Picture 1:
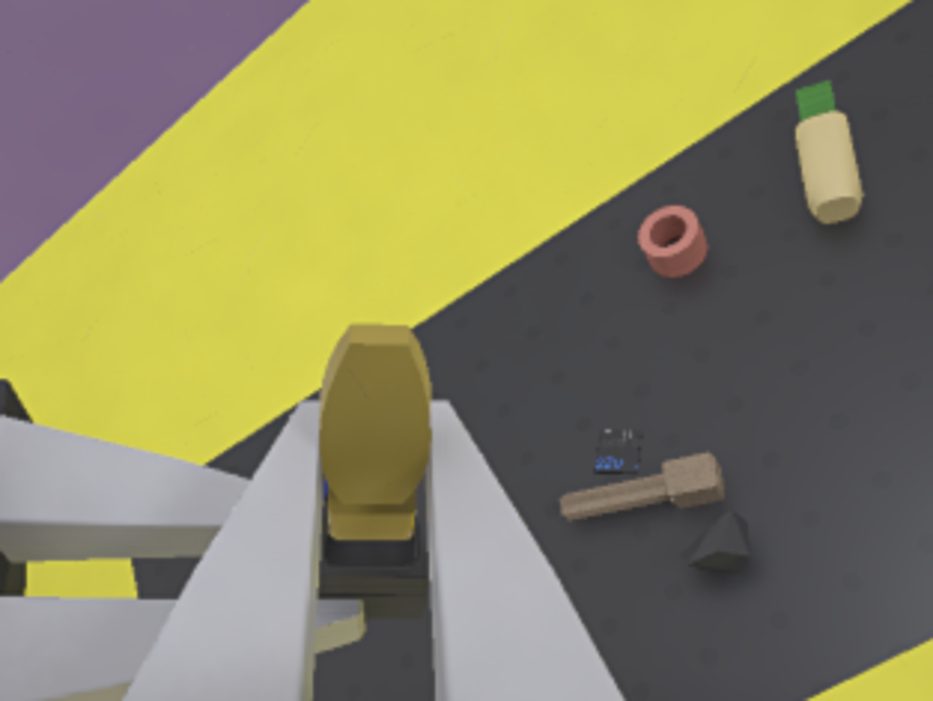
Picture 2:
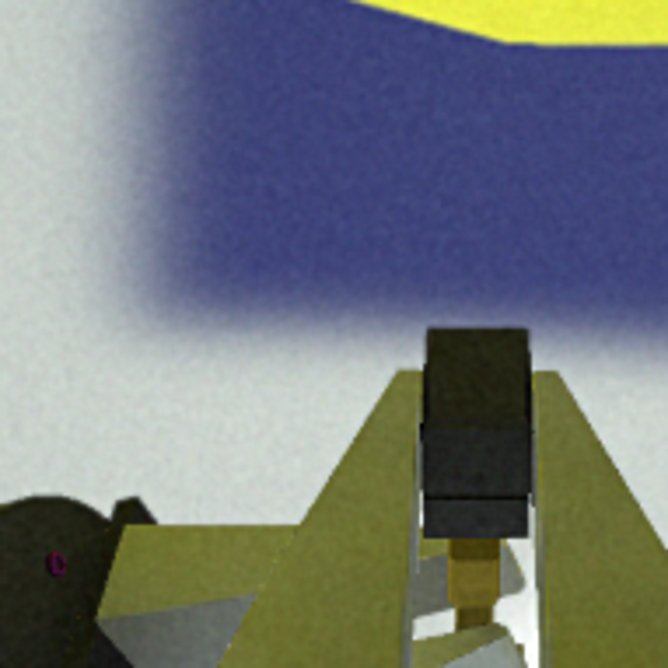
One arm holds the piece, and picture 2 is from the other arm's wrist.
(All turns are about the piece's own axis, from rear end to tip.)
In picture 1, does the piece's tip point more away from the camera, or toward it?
away
